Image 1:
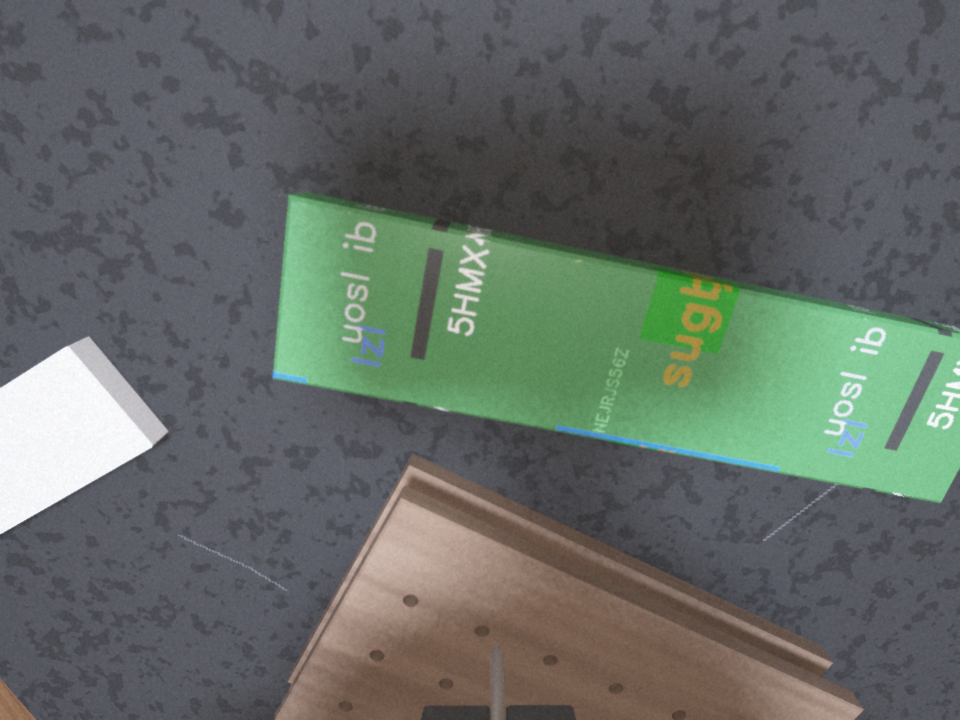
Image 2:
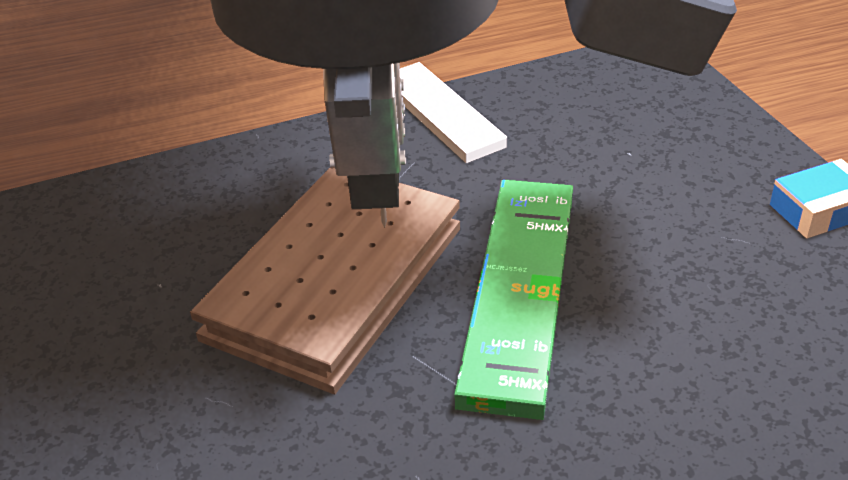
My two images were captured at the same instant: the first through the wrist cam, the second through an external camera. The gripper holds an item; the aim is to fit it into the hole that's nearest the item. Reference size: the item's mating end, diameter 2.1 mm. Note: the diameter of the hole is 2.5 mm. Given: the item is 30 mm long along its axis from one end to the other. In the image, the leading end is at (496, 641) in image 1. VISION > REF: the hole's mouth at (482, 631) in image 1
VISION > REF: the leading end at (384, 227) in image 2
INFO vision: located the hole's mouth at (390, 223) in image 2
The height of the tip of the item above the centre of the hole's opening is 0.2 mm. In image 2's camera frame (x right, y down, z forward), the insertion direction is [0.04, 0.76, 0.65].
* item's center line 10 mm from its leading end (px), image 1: (497, 693)
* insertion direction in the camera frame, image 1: [0.00, -0.34, 0.94]
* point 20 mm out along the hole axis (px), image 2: (386, 178)
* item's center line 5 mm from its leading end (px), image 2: (383, 216)
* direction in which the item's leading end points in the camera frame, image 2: [0.03, 0.75, 0.66]
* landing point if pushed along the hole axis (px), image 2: (384, 228)
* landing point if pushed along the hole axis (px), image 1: (496, 640)
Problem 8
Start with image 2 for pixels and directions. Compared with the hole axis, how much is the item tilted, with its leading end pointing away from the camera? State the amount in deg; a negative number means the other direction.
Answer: 0
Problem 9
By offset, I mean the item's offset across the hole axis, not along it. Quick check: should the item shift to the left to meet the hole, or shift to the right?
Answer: It should shift to the right.
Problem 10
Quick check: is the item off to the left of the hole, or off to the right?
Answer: It's off to the left.
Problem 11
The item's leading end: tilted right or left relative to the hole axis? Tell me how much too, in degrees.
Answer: left, 1°
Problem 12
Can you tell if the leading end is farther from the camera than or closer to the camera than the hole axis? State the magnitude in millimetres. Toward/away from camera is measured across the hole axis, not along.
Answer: closer, 2 mm
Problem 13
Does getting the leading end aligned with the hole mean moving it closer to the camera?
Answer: no
